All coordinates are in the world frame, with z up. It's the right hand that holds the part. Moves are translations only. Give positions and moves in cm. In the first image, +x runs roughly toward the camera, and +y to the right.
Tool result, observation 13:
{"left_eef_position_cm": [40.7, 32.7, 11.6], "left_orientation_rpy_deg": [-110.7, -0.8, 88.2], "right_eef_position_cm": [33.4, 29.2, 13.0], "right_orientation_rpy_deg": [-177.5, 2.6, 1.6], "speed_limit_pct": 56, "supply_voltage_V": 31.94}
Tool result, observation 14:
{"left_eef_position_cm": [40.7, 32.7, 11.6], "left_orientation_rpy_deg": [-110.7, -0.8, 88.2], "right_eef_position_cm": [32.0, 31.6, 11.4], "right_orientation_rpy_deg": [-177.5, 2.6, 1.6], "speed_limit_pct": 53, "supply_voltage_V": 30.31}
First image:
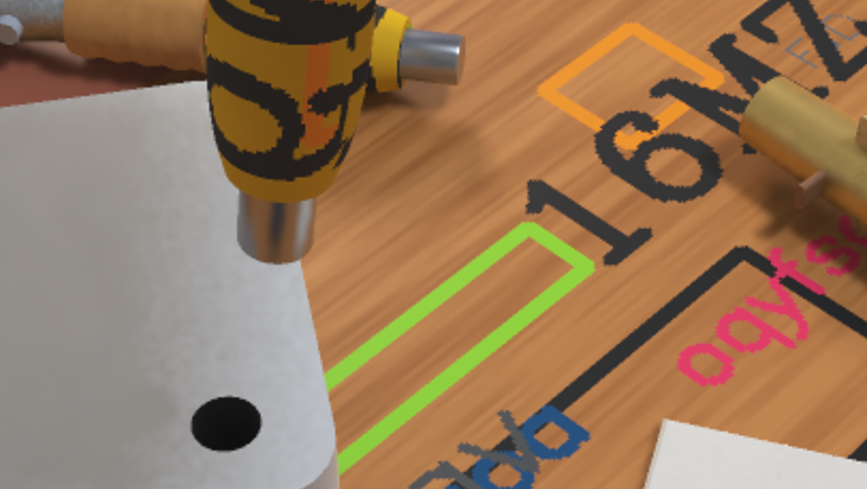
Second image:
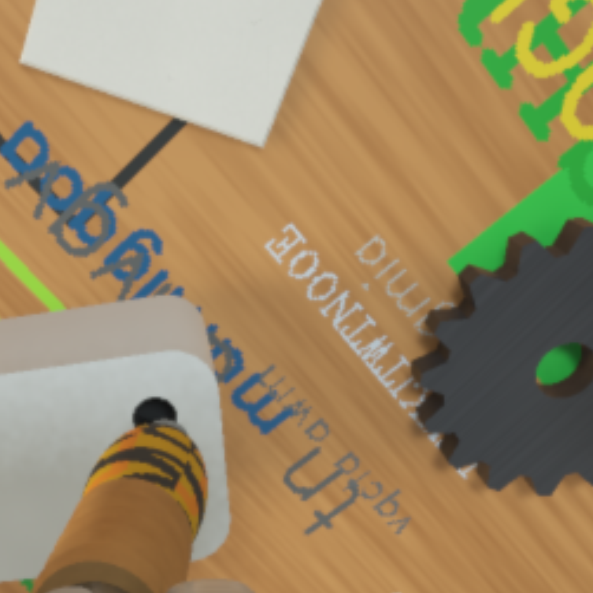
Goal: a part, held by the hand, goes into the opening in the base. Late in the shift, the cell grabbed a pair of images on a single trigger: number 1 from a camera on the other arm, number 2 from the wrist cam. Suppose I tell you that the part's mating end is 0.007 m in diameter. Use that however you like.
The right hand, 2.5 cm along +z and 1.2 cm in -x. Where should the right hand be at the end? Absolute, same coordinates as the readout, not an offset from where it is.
[30.8, 31.6, 13.9]
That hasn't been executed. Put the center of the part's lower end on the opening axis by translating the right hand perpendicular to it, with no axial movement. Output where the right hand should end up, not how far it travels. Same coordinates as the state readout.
[32.0, 30.9, 11.4]
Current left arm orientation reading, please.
[-110.7, -0.8, 88.2]
